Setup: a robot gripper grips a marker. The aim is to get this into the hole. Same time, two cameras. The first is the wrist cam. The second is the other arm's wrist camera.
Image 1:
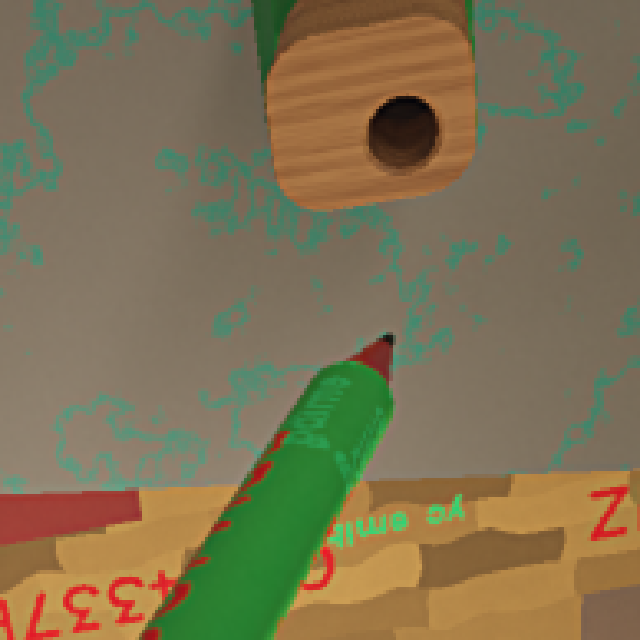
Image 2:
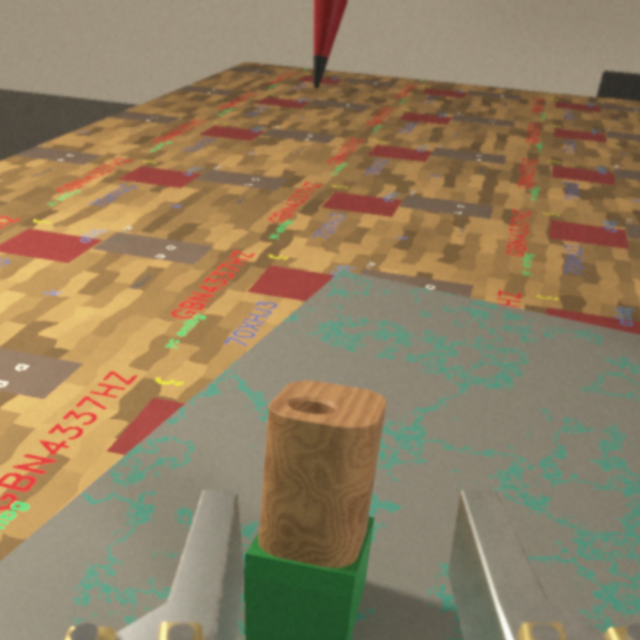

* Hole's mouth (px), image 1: [402, 133]
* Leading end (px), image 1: [389, 336]
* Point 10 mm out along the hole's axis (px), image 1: [402, 147]
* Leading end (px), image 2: [316, 87]
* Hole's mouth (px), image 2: [312, 405]
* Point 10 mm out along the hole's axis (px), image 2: [315, 375]
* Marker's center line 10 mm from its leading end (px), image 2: [322, 46]
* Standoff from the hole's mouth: 90 mm
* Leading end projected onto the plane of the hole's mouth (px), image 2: [288, 398]
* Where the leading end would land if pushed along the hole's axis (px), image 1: [394, 178]

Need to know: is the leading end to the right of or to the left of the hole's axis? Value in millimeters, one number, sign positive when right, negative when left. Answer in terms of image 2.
-8

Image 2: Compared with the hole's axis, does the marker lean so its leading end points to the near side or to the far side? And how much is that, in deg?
11.0° to the near side

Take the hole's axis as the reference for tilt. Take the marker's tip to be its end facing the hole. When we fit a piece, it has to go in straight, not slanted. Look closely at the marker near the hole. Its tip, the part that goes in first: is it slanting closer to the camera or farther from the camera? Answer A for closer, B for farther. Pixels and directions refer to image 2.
A

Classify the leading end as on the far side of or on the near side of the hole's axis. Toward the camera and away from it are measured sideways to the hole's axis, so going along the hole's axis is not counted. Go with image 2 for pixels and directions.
Far side

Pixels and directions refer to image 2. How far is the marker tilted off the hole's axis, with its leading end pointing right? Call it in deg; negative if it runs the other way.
-4.6

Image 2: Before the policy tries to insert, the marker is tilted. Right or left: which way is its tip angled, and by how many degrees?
Left, 4.6 degrees

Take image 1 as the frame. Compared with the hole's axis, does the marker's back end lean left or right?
Left
